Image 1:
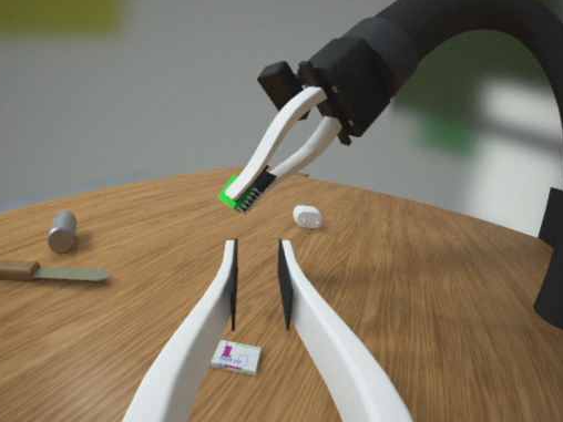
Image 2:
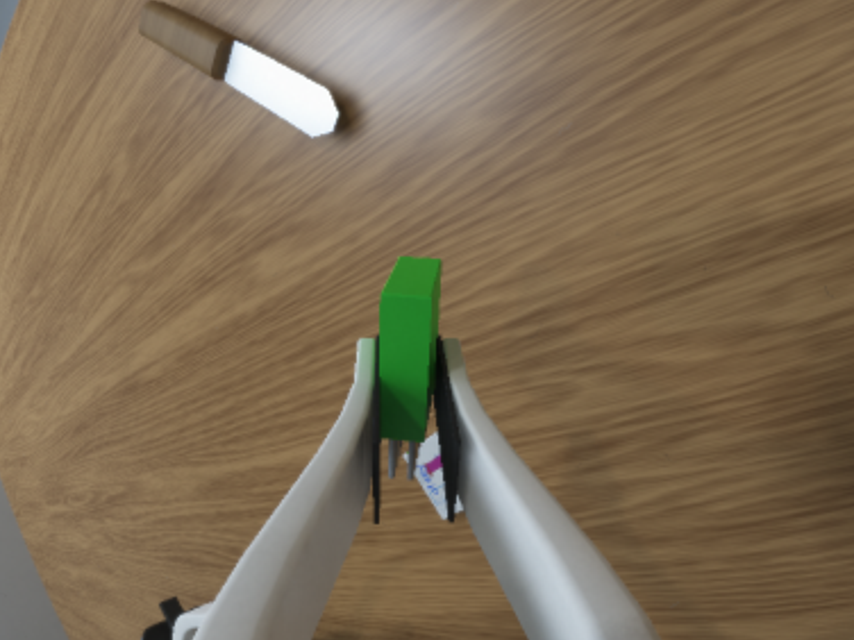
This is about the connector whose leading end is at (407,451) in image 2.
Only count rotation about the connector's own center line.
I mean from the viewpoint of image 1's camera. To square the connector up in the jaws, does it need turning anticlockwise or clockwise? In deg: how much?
Clockwise, 9 deg

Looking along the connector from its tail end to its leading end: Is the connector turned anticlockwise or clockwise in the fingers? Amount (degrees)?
Clockwise, 9 deg

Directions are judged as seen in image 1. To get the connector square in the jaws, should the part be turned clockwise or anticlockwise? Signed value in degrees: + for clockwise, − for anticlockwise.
9
